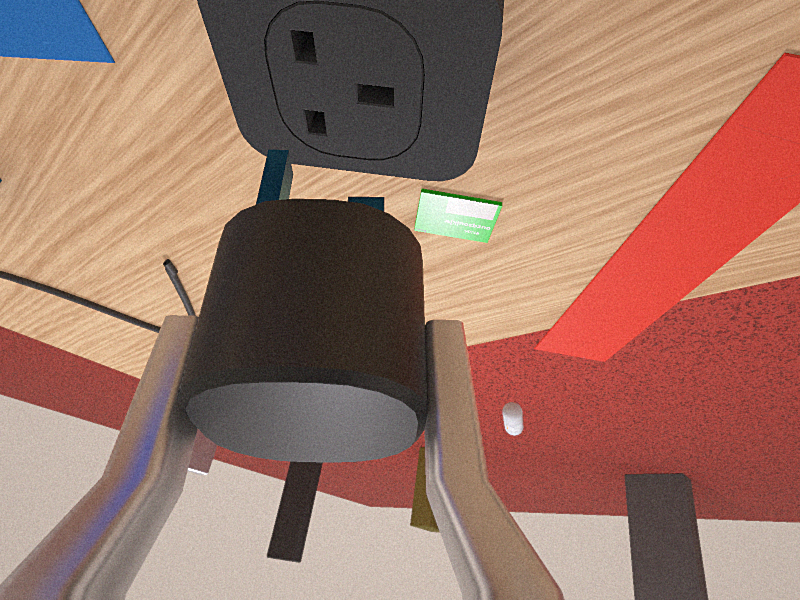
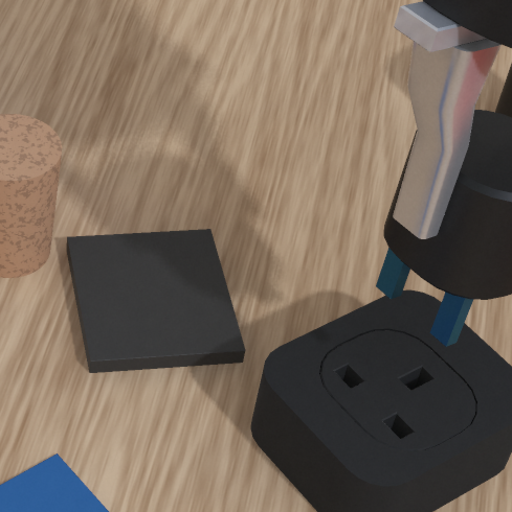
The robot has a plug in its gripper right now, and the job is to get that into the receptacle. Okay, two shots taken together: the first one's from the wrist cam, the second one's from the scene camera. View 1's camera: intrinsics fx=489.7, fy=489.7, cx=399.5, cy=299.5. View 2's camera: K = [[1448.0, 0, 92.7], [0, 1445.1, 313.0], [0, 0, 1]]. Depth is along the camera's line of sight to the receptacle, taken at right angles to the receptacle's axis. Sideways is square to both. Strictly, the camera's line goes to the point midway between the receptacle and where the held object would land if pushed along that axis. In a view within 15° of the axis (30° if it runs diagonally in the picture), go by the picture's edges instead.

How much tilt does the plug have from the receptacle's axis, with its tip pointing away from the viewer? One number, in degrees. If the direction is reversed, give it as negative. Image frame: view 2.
-8.8
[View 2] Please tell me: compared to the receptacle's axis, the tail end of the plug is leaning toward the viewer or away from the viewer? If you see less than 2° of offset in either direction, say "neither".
Away
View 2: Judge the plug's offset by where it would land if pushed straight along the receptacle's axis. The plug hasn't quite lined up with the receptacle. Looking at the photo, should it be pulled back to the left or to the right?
It should be pulled back to the left.
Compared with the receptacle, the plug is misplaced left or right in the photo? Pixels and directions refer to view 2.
Right
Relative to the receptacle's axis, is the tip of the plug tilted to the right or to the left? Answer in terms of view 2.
Left
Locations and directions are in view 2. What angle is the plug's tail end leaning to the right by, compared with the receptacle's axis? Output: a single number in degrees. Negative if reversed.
1.6
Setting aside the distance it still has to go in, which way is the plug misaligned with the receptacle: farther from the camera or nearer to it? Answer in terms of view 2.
Farther
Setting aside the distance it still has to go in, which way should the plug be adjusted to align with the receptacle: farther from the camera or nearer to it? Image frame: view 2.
Nearer
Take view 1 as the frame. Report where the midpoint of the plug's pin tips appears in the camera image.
(332, 200)
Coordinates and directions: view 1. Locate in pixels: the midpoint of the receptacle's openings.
(346, 92)
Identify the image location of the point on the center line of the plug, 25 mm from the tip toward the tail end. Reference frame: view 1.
(322, 293)
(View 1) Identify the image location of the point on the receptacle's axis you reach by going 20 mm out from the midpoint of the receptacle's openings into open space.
(329, 147)
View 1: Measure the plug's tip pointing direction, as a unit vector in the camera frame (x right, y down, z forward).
[0.00, -0.83, 0.56]
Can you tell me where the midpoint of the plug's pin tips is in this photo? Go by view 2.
(438, 306)
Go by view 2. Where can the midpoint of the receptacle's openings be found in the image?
(398, 387)
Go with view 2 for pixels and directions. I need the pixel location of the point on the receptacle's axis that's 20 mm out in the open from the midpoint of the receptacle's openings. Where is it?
(413, 342)
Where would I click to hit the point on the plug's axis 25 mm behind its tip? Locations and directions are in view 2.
(466, 234)
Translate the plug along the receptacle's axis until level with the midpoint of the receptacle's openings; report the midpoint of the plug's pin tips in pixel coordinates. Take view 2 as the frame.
(411, 386)
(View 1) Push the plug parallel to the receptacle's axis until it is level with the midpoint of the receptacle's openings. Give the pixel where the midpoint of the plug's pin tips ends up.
(361, 99)
